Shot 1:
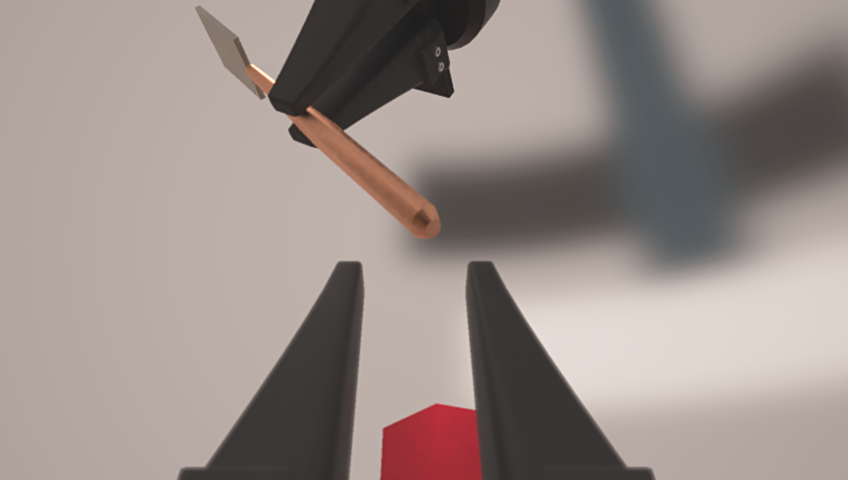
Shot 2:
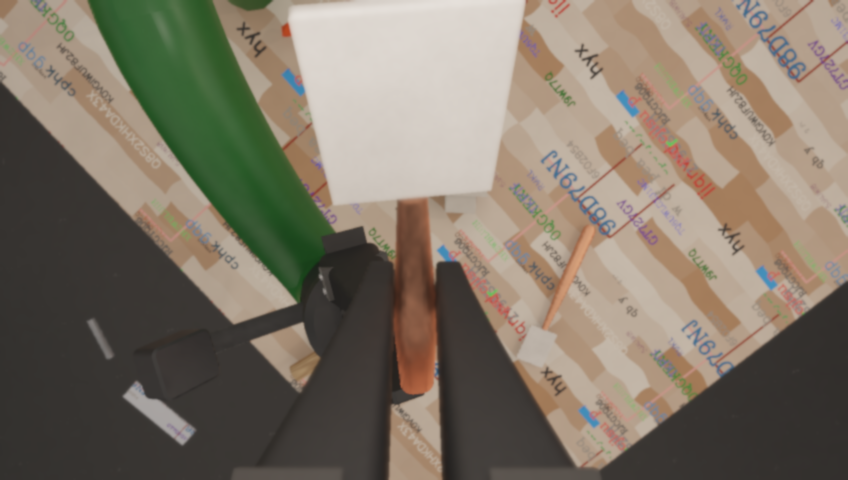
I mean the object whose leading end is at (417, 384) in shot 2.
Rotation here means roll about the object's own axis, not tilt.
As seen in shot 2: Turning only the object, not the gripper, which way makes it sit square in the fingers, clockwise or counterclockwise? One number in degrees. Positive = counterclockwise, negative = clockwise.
-6
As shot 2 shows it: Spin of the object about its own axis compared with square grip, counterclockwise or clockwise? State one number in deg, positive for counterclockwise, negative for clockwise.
6
